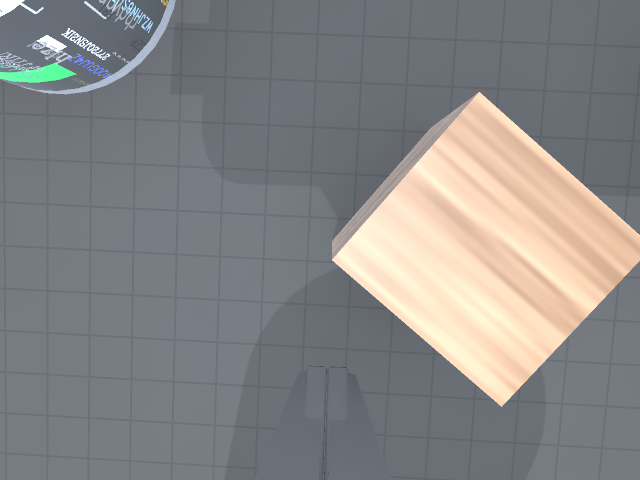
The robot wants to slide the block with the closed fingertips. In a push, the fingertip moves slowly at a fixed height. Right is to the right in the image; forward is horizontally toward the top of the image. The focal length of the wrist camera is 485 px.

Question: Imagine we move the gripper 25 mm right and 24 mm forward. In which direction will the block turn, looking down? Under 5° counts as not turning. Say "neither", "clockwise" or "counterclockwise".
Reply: neither

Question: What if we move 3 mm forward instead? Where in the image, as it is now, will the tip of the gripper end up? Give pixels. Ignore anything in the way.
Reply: (327, 364)

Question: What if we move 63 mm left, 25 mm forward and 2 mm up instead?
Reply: (65, 273)

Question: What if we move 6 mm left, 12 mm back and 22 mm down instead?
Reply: (307, 387)
